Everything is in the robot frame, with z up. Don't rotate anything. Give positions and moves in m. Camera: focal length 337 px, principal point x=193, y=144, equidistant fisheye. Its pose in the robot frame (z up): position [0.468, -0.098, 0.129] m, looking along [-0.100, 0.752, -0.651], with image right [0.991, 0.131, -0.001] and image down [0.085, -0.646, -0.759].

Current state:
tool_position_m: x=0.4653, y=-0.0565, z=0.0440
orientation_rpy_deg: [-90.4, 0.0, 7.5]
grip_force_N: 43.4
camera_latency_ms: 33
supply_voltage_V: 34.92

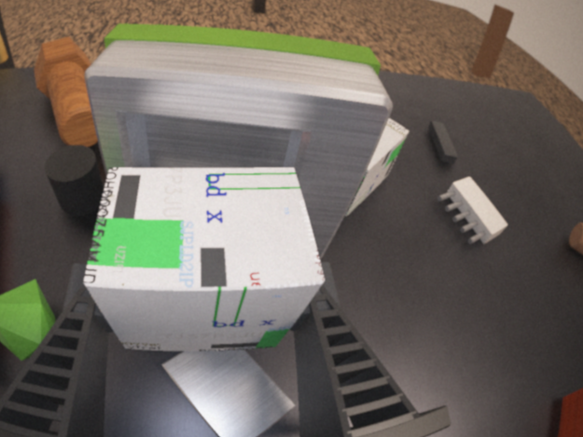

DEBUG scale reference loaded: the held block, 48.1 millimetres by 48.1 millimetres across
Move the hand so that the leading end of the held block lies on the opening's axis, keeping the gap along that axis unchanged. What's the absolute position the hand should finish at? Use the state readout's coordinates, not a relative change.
x=0.4660, y=-0.0565, z=0.0494
